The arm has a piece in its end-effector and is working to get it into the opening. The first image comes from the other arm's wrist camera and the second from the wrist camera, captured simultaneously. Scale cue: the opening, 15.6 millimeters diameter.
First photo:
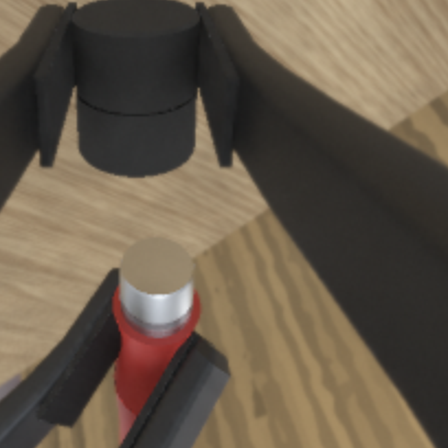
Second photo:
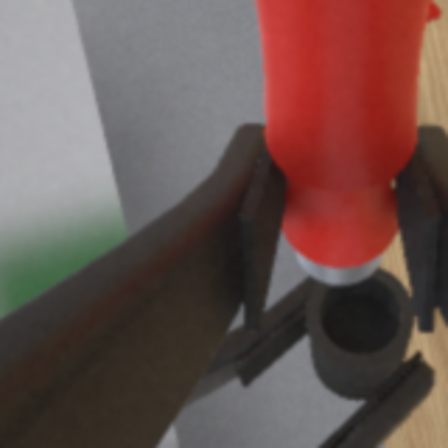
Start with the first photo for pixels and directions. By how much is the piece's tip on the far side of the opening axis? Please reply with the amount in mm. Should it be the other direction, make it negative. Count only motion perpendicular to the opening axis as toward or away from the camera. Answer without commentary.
-1.7
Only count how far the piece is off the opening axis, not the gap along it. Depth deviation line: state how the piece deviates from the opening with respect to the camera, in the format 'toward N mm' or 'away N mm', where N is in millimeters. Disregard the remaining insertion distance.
toward 1.7 mm
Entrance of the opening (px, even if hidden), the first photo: (136, 140)
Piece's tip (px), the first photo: (157, 264)
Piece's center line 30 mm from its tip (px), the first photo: (155, 375)
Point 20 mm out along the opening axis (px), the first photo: (137, 231)
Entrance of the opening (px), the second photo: (360, 313)
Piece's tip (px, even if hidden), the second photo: (340, 243)
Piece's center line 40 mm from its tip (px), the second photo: (341, 64)
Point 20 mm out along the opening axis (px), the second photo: (363, 268)
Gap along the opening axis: 26.0 mm
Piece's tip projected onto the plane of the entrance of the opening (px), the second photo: (340, 305)
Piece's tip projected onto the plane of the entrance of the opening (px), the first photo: (158, 146)
